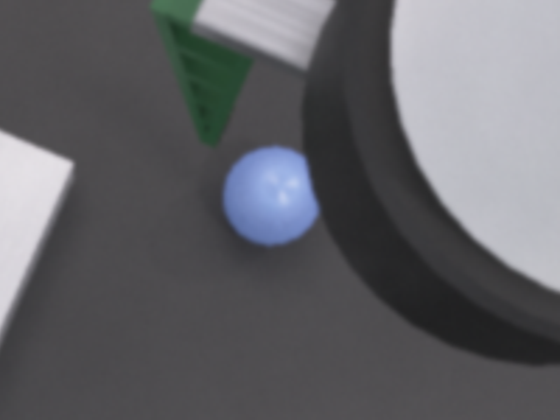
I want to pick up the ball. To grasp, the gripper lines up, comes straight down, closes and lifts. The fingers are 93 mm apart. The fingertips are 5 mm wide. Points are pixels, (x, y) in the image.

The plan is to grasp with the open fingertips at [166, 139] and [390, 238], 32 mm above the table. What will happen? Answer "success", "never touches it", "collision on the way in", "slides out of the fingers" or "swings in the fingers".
slides out of the fingers
